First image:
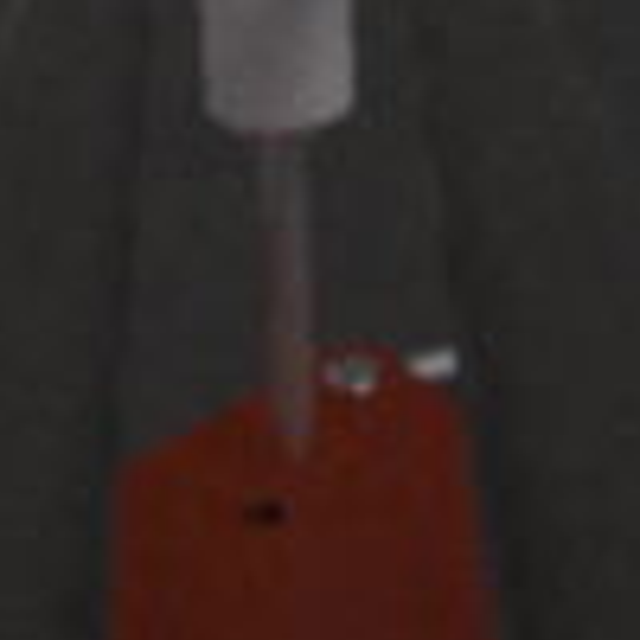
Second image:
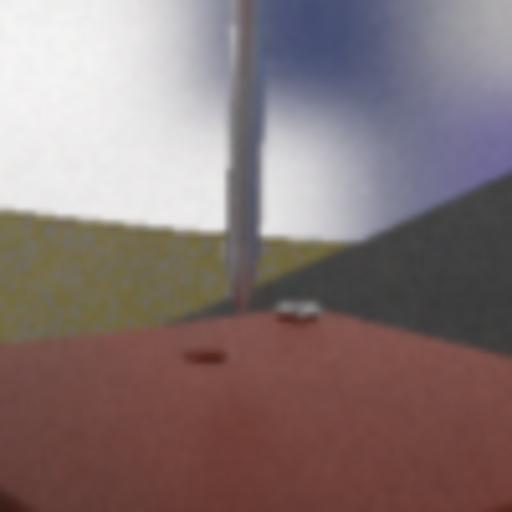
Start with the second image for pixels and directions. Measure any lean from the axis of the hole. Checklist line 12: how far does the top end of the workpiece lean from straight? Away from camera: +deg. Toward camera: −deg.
13°

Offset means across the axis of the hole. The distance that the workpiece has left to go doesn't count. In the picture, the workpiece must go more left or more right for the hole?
More left

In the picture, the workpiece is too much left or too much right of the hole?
Too much right

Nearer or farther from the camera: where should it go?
nearer

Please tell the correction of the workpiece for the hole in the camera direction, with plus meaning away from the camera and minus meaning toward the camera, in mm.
-2.6 mm

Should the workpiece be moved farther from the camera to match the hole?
No
